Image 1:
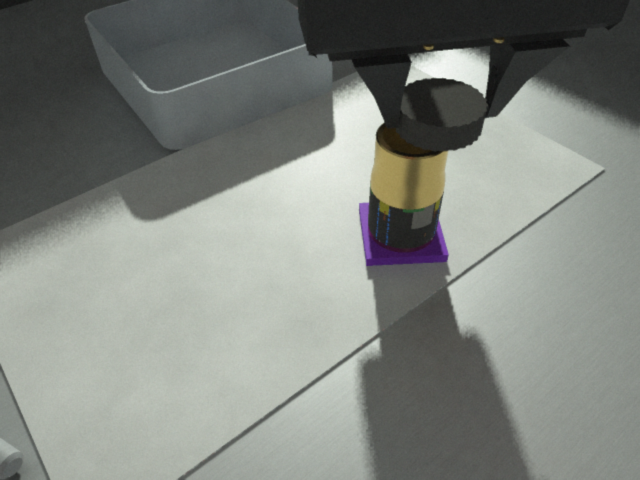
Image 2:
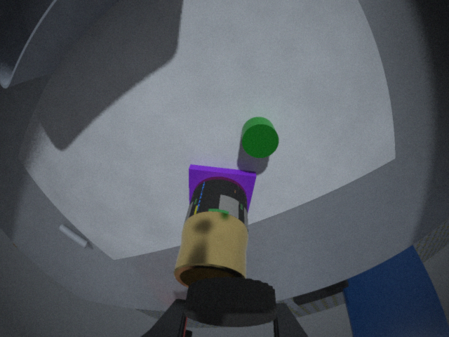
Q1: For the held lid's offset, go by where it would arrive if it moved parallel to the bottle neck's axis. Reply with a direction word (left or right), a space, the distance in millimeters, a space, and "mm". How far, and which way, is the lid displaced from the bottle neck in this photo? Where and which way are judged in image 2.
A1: right 13.1 mm
